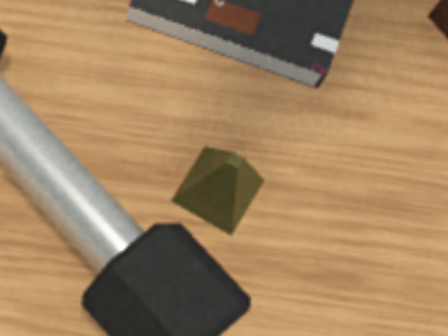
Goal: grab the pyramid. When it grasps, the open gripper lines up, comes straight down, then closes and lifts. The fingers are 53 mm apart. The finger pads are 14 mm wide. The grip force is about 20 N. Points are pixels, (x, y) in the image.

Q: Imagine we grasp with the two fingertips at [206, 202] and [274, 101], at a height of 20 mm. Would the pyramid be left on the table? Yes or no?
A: No
